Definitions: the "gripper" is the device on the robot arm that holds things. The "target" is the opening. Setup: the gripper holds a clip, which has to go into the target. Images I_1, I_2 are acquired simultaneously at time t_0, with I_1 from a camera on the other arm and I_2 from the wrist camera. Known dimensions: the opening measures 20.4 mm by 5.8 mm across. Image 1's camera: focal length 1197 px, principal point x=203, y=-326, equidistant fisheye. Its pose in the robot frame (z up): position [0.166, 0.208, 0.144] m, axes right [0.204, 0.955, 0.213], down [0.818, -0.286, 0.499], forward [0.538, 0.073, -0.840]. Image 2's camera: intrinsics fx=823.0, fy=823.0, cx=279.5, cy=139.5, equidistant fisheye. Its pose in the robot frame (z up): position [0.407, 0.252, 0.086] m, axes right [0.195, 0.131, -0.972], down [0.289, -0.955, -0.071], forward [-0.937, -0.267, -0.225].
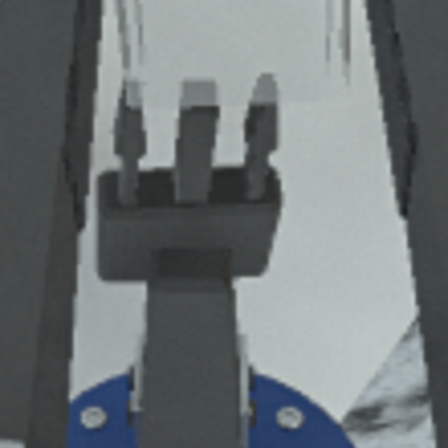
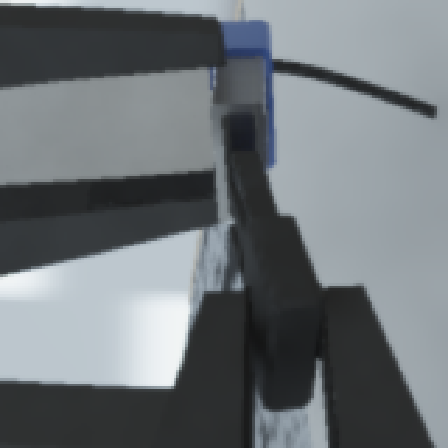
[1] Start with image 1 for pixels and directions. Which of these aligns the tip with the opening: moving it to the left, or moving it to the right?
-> right

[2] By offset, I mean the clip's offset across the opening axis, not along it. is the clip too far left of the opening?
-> yes

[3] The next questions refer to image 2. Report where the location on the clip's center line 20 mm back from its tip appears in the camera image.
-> x=265, y=267

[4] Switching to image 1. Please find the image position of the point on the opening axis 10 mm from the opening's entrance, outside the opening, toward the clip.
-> x=239, y=139

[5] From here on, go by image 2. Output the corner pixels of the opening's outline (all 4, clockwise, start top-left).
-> x=220, y=114, x=254, y=112, x=260, y=214, x=228, y=216

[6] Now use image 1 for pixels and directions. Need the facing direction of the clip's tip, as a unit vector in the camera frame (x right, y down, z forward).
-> [0.07, -0.83, -0.55]

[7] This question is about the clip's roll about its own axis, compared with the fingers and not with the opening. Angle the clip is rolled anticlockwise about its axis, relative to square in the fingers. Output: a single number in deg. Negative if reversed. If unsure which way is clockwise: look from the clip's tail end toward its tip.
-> -6

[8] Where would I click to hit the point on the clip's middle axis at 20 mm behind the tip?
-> x=190, y=185

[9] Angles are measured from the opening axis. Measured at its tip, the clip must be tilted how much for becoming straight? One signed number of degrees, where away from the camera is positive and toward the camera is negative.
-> +11°

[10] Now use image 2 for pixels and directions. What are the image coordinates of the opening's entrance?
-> x=241, y=166

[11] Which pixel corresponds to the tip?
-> x=242, y=192

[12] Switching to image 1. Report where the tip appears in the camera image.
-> x=201, y=93

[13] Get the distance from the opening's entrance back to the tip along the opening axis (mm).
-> 2.3 mm

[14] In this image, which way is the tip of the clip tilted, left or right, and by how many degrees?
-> Right, 6 degrees

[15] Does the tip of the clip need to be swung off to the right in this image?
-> No.

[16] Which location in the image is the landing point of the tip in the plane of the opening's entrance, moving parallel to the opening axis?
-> x=200, y=78

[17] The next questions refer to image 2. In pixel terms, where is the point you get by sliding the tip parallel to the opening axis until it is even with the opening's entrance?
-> x=242, y=186

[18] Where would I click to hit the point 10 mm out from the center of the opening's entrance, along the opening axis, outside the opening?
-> x=240, y=195

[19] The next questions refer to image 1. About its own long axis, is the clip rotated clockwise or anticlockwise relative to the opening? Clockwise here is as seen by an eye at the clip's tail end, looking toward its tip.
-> clockwise

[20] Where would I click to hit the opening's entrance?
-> x=236, y=76

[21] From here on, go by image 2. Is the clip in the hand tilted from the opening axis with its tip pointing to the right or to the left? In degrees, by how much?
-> left, 11 degrees

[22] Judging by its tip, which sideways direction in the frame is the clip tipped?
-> Left
